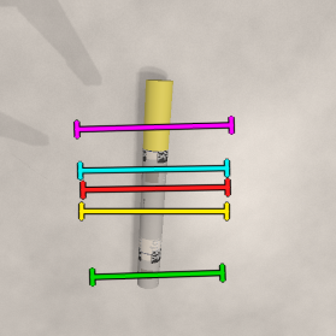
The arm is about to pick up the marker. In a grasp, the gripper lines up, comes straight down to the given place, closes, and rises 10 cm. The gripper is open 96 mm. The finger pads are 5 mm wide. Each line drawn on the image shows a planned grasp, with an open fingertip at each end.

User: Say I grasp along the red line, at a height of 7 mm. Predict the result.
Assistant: It's held firmly, and lifts cleanly.
